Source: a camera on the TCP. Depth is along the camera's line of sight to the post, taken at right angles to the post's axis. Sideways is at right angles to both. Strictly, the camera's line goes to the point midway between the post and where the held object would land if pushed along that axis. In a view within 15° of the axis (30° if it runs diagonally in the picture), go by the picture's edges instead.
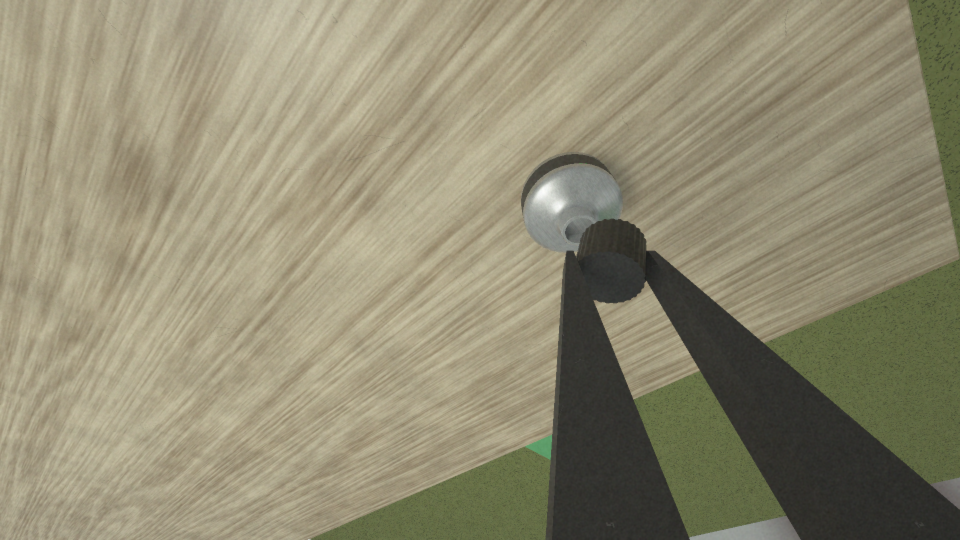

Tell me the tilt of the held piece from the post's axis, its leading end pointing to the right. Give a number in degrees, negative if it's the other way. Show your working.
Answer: Leading end at [612, 245]
20 mm back along its center line: [608, 274]
If it were straight, that would be at [626, 273]
The difference has a component of 17.5 px to the left
At about 2.69 px/mm, that's 17.5 / 2.69 = 6.5 mm
Its back end leans asin(6.5 / 20) = 19° that way, so its leading end points to the right
Answer: 19
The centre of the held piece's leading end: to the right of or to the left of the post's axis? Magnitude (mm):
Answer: 11.0 mm right
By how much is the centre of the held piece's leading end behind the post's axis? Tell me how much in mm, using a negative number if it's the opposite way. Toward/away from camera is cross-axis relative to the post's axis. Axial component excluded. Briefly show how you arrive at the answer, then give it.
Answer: Leading end at [612, 245], post at [579, 230]
Gap along the axis ≈ 41.6 mm
Pushed straight on, it lands at [589, 200]
Its miss has a component of 23.5 px toward the viewer
Scale that way ≈ 1.53 px/mm
Offset = 23.5 / 1.53 = 15.4 mm
Answer: -15.4
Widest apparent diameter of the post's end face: 36 px
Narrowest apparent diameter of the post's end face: 28 px
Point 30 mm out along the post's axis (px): [592, 263]
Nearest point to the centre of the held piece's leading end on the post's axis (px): [598, 278]
